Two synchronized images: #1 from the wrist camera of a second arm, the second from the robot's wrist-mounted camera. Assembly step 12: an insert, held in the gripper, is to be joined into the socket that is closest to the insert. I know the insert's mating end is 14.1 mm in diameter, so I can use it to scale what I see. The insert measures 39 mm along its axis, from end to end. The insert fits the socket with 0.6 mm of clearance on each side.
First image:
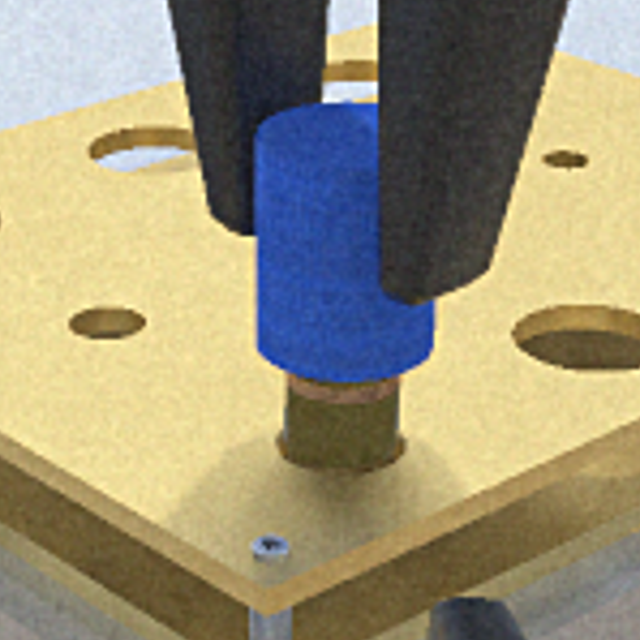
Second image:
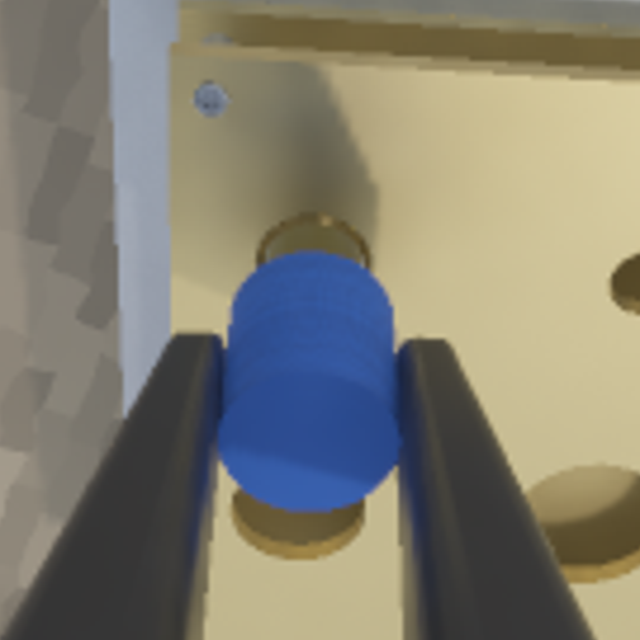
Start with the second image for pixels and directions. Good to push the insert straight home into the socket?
Yes. It's lined up and straight, so guide it straight in.
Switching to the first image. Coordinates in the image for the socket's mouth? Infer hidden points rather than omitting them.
(340, 443)
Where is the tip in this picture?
(340, 442)
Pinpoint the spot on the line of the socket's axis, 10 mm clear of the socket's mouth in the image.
(343, 369)
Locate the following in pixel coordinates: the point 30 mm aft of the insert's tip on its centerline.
(348, 210)
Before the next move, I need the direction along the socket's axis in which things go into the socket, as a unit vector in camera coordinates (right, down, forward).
[0.00, 0.81, 0.59]
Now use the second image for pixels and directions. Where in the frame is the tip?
(313, 265)
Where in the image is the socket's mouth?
(313, 264)
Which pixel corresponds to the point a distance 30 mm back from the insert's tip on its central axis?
(309, 398)
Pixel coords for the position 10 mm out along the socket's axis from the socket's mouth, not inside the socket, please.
(312, 305)
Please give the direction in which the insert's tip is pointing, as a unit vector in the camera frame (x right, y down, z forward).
[0.00, -0.65, 0.76]
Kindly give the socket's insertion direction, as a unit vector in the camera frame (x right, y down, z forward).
[0.00, -0.65, 0.76]
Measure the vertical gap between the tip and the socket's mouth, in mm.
0.2 mm
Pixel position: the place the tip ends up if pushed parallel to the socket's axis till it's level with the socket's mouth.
(313, 264)
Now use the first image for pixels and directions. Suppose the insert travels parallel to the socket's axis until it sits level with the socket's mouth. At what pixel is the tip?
(340, 443)
